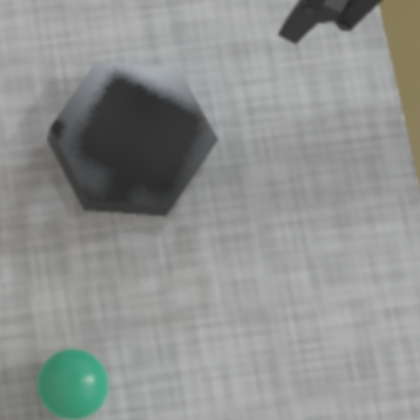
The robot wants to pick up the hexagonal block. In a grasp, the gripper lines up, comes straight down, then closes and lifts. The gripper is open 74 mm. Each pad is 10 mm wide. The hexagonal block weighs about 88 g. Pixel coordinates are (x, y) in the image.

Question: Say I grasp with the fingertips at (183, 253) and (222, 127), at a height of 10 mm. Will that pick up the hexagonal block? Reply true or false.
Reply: false
